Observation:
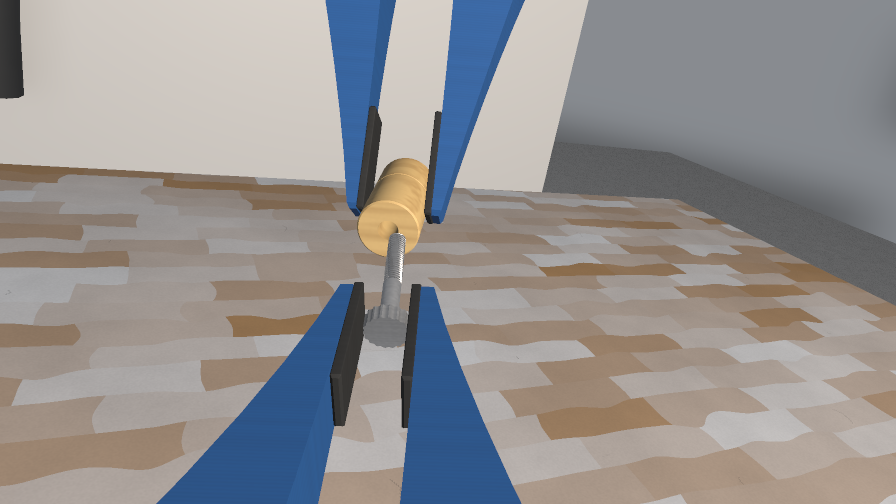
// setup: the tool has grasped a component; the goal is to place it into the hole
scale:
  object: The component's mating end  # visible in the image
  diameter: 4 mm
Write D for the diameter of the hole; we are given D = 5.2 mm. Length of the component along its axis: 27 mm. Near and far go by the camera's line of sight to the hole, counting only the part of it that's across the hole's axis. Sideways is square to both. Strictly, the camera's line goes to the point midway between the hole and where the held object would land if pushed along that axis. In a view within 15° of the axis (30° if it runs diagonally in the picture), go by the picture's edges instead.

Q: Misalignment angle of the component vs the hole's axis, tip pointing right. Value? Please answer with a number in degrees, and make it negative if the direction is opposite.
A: -10

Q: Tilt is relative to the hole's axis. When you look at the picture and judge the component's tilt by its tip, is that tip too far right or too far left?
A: The tip is too far left.

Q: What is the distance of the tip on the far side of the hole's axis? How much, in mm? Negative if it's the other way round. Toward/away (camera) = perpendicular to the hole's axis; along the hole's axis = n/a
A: -3.9

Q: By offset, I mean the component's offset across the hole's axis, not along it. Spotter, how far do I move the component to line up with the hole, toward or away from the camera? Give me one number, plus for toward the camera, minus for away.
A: -3.9 mm

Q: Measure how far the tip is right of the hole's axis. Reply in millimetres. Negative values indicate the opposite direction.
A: 2.8

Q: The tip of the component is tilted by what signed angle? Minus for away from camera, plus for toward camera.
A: +13°
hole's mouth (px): [387, 230]
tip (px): [397, 238]
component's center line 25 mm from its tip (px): [387, 323]
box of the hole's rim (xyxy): [377, 220, 398, 239]
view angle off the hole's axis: 28 deg
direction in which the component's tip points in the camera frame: [0.02, -0.69, 0.72]
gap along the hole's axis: 9.4 mm
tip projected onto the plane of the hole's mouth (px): [403, 221]
